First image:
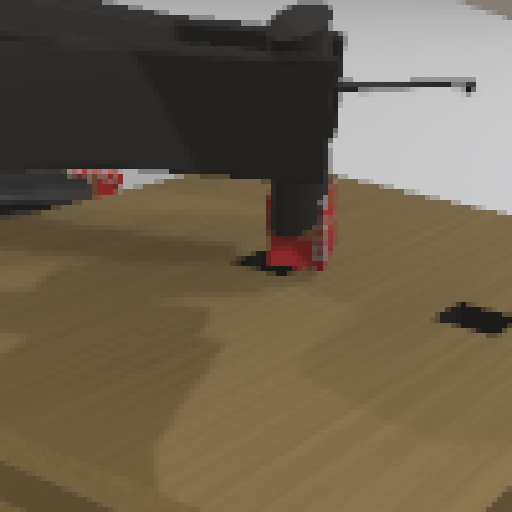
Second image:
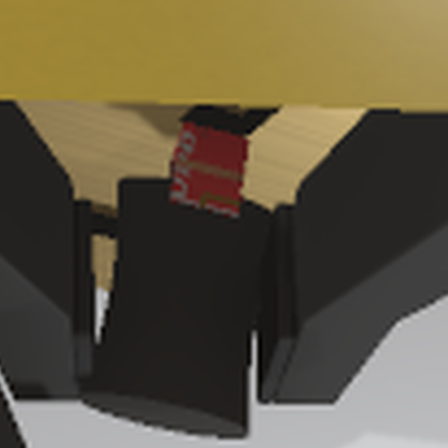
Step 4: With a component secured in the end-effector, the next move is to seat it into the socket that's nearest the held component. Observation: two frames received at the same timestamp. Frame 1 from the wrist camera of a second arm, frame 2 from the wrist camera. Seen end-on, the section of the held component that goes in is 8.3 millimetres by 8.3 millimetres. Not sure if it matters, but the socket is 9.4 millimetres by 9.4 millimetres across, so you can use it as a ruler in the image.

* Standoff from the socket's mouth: 0.0022 m
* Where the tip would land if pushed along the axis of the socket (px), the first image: (300, 270)
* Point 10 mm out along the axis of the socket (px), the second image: (231, 190)
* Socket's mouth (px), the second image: (230, 113)
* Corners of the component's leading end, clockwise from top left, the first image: (282, 242), (333, 247), (322, 270), (269, 265)
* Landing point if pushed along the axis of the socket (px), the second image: (209, 132)
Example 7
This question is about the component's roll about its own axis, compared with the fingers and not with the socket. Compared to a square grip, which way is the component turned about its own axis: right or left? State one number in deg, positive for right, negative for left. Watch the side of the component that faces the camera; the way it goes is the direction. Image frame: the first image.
-9
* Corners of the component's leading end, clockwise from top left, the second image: (185, 122), (248, 138), (233, 172), (173, 157)
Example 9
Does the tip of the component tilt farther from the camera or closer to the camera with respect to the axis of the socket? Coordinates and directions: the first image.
Farther
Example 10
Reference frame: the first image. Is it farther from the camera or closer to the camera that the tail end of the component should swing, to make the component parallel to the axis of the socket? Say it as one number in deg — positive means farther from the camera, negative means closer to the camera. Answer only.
9
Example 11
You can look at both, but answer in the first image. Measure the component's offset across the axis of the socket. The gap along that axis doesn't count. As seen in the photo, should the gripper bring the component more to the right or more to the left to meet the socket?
It should bring it more to the left.
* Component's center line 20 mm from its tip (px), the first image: (300, 129)
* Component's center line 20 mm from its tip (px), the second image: (185, 292)
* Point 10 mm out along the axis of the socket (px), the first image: (278, 198)
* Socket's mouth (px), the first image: (273, 262)
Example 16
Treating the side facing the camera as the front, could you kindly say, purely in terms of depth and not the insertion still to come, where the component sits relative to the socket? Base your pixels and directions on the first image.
In front of it
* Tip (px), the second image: (210, 148)
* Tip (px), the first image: (302, 256)
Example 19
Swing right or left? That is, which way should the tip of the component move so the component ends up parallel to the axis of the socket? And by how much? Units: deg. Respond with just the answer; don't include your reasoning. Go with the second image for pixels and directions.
9° left
